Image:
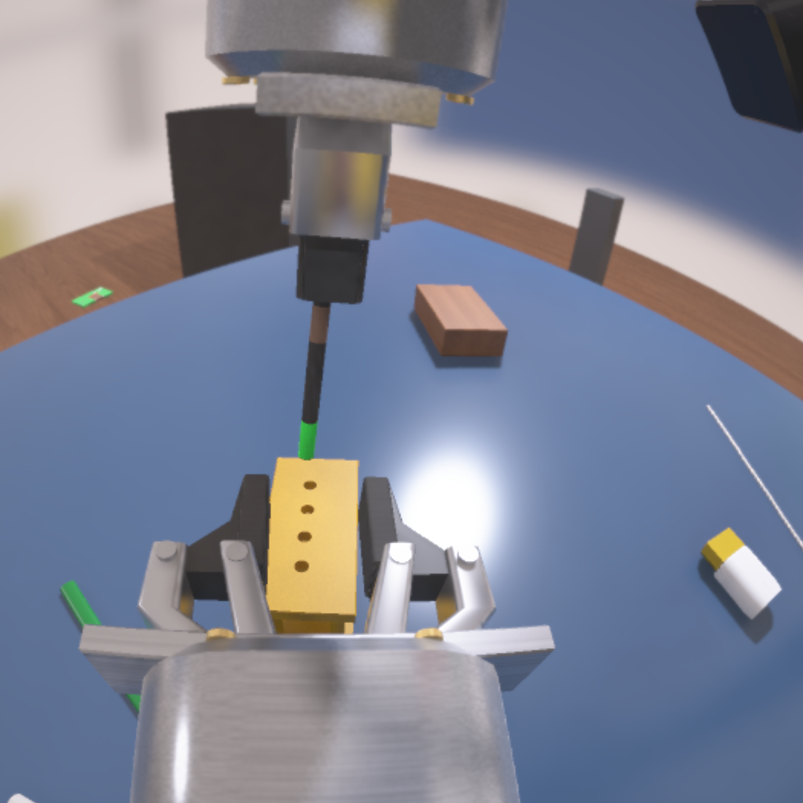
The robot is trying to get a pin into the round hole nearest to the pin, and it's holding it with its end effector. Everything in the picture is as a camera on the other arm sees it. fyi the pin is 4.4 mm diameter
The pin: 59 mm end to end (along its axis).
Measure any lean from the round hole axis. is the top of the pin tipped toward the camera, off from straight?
no
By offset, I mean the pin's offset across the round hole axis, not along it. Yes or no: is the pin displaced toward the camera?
Yes
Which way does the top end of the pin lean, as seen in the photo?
Right
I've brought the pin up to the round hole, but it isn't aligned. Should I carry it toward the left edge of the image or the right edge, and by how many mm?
The left edge, 1.5 mm
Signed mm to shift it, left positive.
1.5 mm
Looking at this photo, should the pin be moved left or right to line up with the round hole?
It should be moved left.
